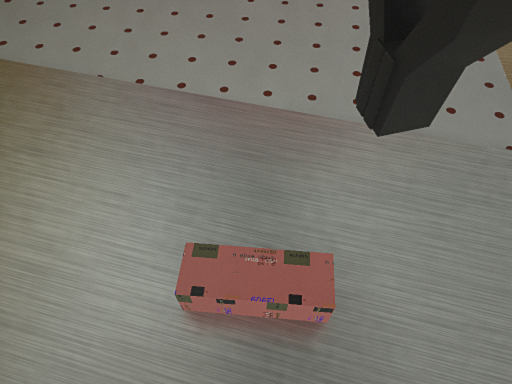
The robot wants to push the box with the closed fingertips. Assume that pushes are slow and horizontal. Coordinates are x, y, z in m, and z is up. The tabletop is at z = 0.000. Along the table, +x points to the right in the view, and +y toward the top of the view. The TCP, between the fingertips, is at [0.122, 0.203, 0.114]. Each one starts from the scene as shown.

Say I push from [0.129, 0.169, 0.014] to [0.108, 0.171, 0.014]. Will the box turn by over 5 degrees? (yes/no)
no

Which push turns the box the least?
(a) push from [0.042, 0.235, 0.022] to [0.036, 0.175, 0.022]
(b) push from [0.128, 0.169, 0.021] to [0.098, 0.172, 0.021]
(b)

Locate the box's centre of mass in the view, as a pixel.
[256, 282]

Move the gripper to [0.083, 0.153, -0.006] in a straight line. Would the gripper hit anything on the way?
Yes

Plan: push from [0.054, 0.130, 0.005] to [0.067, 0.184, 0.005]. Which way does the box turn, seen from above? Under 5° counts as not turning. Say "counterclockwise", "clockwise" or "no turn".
clockwise

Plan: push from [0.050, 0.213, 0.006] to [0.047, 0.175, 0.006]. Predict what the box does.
It slides, and turns counterclockwise by about 35° (seen from above).

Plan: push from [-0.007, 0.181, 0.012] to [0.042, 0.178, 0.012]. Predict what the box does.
It slides along with almost no turn.
